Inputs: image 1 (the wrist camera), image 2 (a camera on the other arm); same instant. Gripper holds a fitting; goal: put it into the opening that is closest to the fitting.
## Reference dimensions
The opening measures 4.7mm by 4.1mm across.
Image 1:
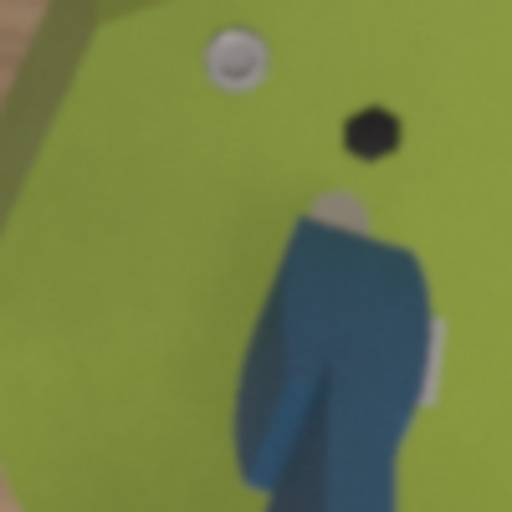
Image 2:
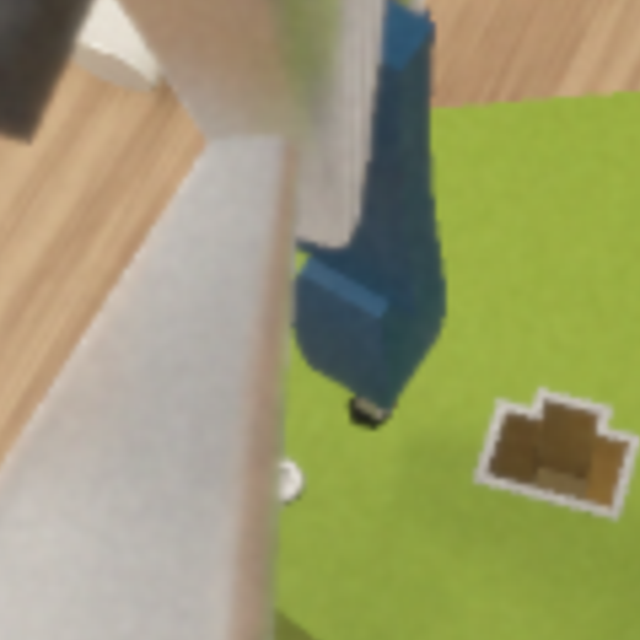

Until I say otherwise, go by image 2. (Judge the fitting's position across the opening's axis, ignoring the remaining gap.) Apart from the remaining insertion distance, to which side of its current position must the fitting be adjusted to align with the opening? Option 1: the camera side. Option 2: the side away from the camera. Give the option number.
2
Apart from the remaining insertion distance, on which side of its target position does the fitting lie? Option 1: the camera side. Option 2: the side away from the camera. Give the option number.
1
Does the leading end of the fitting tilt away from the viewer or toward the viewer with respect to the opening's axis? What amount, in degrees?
Away, 5°
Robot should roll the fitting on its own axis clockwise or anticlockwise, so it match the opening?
anticlockwise
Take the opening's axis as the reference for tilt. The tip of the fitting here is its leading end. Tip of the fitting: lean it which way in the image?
Left
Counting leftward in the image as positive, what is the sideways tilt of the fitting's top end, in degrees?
2°
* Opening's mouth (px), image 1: (372, 134)
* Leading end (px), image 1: (338, 211)
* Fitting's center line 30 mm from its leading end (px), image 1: (328, 445)
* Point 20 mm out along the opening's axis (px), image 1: (399, 271)
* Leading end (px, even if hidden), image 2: (378, 400)
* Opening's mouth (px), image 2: (369, 408)
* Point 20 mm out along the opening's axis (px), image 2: (366, 306)
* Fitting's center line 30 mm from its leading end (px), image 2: (364, 262)
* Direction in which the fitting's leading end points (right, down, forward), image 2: [0.05, 0.45, 0.89]
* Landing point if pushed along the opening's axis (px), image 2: (379, 440)
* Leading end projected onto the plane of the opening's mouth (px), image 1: (329, 158)
